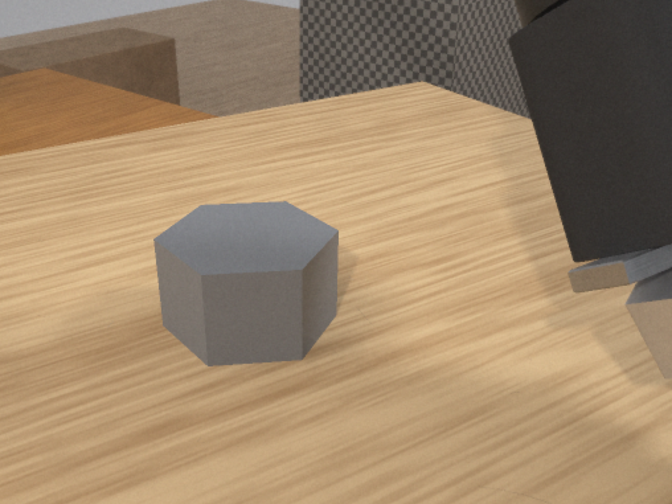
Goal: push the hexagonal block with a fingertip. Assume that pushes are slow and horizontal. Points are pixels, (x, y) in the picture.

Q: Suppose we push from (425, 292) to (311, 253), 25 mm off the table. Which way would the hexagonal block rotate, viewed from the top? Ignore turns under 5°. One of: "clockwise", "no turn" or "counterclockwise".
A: counterclockwise
